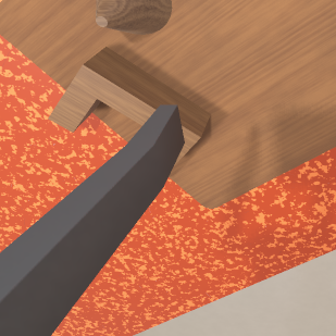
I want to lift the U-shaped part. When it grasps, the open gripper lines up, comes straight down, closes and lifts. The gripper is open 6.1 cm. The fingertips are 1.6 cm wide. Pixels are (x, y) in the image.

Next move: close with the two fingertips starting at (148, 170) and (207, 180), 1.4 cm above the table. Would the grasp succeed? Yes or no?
No
